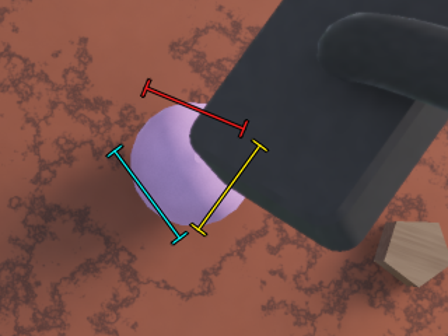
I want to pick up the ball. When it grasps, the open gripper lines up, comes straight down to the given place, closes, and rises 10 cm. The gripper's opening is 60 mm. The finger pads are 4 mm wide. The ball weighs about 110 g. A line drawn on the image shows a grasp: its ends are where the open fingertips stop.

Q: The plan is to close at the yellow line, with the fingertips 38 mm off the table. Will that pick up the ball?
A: No.
